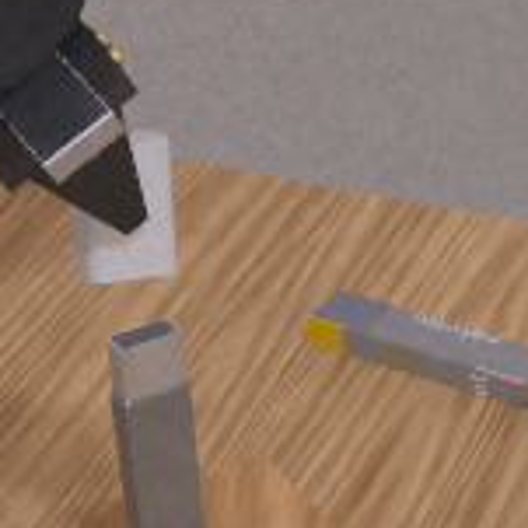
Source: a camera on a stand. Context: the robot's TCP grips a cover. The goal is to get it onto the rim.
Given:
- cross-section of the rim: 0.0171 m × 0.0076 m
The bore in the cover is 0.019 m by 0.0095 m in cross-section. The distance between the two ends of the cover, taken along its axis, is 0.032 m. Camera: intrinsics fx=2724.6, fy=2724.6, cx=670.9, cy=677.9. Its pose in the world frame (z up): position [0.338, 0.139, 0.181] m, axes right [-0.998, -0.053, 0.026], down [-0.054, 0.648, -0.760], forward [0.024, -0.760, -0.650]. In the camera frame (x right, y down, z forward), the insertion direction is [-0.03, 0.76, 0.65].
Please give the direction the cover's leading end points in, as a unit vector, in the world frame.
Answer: [-0.03, 0.32, -0.95]
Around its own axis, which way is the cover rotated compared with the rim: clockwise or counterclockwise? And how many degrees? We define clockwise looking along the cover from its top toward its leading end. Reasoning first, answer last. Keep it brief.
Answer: Across its leading end, its midline runs from [82, 280] to [170, 268]
Matched to the rim, that would run from [82, 280] to [169, 268]
So it's rolled about 2° clockwise
Answer: Clockwise, 2°
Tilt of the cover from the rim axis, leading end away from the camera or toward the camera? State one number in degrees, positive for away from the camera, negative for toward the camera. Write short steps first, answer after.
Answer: If it were straight, the cover would be seen about 58° from end-on
It's seen about 77° from end-on
Its top leans 77 - 58 = 19° away from the camera, so its leading end points toward the camera
Answer: -19
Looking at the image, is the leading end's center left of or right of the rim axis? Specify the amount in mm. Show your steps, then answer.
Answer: Leading end at [126, 274], rim at [143, 334]
Gap along the axis ≈ 15.6 mm
Pushed straight on, it lands at [133, 329]
Its miss has a component of 9.3 px left
Scale that way ≈ 4.19 px/mm
Offset = 9.3 / 4.19 = 2.2 mm
Answer: Left, 2.2 mm
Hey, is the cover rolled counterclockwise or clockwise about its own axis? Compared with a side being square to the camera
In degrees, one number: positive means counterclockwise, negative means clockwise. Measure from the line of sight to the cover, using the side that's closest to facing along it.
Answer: 23
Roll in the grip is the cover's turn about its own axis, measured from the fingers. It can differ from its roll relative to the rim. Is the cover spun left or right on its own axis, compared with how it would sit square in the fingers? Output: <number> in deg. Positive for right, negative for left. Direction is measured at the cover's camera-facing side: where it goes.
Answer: 1
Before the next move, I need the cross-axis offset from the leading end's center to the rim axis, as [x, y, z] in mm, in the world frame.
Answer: [-2.8, 1.9, 0.0]
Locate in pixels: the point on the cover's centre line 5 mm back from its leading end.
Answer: [125, 253]
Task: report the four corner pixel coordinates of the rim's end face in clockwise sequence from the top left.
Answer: [104, 338], [167, 316], [182, 331], [118, 352]
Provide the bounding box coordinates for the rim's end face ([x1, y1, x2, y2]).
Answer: [104, 316, 182, 352]
